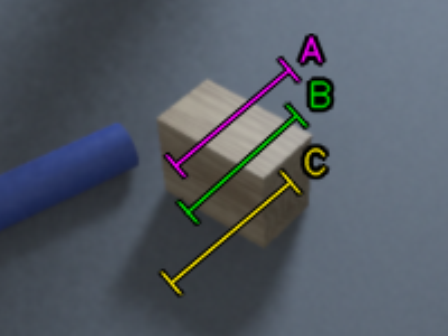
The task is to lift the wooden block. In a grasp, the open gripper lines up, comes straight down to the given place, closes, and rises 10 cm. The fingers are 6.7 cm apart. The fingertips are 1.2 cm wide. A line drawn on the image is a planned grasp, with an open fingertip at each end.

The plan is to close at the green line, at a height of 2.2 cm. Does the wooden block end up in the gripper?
Yes
